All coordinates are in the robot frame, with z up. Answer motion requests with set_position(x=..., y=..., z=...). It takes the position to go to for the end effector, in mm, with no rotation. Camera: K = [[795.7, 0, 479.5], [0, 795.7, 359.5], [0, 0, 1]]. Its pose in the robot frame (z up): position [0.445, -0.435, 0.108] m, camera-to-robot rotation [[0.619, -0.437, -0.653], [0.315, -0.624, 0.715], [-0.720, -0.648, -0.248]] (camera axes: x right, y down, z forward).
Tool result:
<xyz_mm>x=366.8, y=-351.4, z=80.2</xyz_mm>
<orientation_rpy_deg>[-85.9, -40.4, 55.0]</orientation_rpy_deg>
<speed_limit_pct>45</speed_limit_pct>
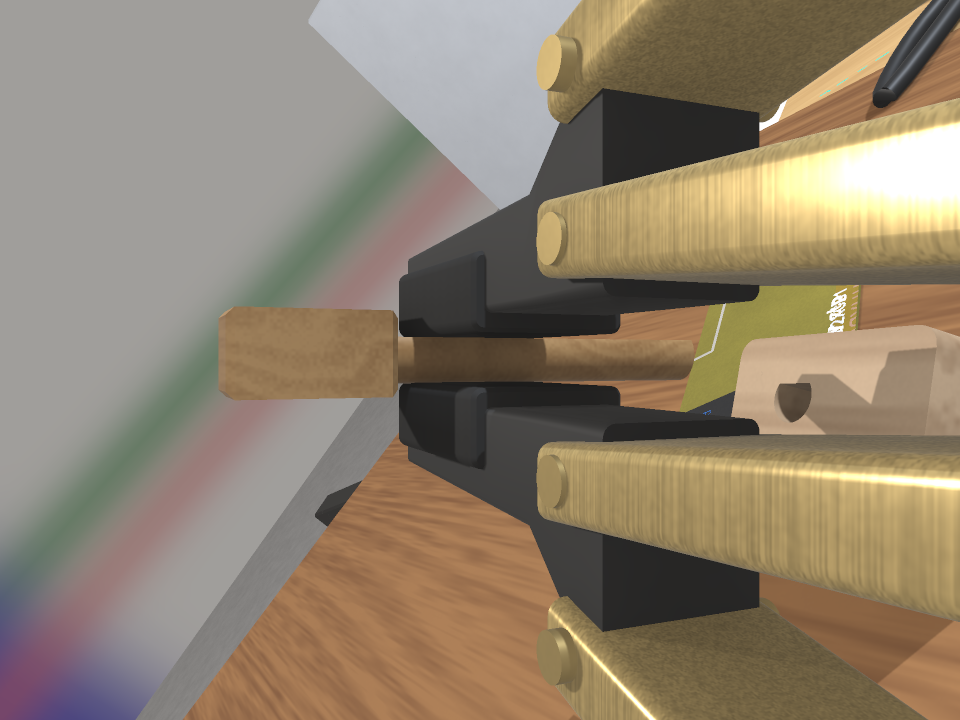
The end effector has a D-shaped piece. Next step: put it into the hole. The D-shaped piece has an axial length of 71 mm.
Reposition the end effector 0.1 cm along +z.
set_position(x=366.8, y=-351.4, z=81.2)

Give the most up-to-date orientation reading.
[-85.9, -40.4, 55.0]
